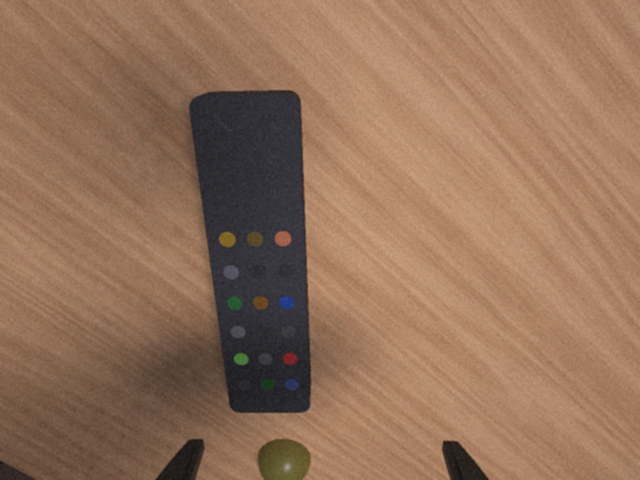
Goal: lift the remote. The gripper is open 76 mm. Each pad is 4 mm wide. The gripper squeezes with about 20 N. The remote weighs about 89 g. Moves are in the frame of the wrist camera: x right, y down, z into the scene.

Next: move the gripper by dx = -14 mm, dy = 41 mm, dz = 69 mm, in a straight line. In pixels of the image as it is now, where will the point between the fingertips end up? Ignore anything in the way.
(291, 461)

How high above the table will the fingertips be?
40 mm

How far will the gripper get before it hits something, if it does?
All the way

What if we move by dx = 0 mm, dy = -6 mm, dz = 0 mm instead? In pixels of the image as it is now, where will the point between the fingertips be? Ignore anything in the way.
(322, 424)

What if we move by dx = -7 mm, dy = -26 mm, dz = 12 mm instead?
(301, 354)

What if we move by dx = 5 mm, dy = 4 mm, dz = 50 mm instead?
(333, 400)

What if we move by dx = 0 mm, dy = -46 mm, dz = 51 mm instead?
(322, 283)
